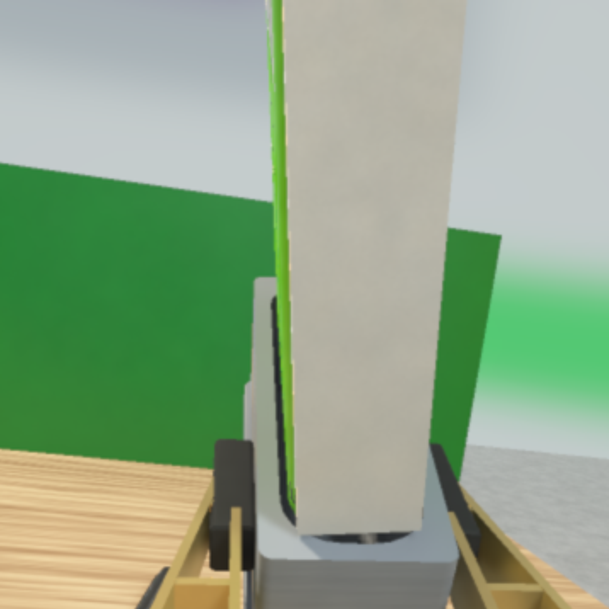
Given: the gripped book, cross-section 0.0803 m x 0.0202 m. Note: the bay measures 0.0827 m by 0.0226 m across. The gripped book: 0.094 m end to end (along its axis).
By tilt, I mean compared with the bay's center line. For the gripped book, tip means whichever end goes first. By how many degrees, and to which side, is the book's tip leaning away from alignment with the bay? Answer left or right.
5 degrees, right
